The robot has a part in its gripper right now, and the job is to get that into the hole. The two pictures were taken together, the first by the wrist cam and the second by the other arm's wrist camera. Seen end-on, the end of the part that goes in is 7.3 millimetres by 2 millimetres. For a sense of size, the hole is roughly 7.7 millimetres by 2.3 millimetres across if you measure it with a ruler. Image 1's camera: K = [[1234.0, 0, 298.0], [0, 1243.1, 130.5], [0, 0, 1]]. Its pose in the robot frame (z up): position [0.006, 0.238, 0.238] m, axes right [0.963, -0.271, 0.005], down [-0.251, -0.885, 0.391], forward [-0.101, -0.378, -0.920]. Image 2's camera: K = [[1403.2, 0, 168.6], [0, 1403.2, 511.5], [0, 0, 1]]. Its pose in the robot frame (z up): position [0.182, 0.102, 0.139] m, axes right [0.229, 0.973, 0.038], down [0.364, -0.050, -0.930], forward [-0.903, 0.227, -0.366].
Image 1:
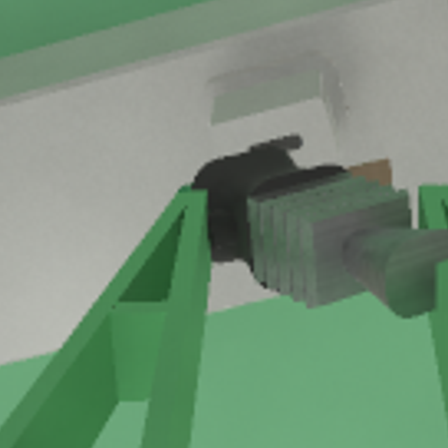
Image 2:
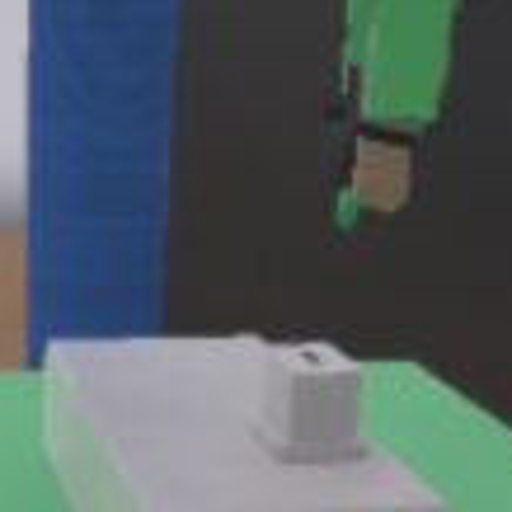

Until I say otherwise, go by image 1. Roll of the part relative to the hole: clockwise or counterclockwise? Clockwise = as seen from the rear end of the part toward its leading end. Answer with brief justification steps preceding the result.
Across its leading end, its midline runs from (203, 180) to (204, 195)
Matched to the hole, that would run from (201, 180) to (206, 195)
So it's rolled about 14° clockwise
Final answer: Clockwise
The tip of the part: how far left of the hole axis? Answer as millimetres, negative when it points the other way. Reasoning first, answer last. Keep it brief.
Leading end at (204, 188), hole at (275, 147)
Gap along the axis ≈ 21.0 mm
Pushed straight in, it lands at (214, 120)
Its miss has a component of 63.4 px left
Scale that way ≈ 7.32 px/mm
Offset = 63.4 / 7.32 = 8.7 mm
Final answer: +8.7
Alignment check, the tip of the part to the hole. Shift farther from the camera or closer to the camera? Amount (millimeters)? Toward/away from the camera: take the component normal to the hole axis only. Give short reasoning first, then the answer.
Image 1: leading end at (204, 188), hole at (275, 147)
Image 2: leading end at (344, 211), hole at (311, 358)
Let g be the gap along the axis, d the offset away from image 1's camera, and s the offset to the right in image 1
s ≈ -8.7 mm
In image 1 it looks 5.1 mm out along the axis: 0.4 g + 0.91 d + 0.06 s = 5.1
In image 2 it looks 22.5 mm out along the axis: 0.97 g + 0.01 d - 0.26 s = 22.5
Solving: g = 20.9 mm, d = -3.0 mm
Final answer: Farther, 3.0 mm
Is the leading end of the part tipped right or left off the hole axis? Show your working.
Leading end at (204, 188)
30 mm back along its center line: (348, 243)
If it were straight, that would be at (184, 321)
The difference has a component of 157.6 px right
At about 10.07 px/mm, that's 157.6 / 10.07 = 15.7 mm
Its rear end leans asin(15.7 / 30) = 32° that way, so its leading end points left
Final answer: Left
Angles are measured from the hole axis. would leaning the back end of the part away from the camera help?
yes
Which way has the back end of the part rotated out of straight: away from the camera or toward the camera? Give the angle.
Toward the camera, 16°
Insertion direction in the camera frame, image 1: [-0.01, -0.39, 0.92]
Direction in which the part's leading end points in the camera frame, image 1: [-0.55, -0.15, 0.82]
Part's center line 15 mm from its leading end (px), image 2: (375, 135)
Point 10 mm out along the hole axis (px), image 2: (316, 293)
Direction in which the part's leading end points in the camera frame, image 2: [-0.19, 0.55, 0.81]
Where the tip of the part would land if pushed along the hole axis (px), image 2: (333, 345)
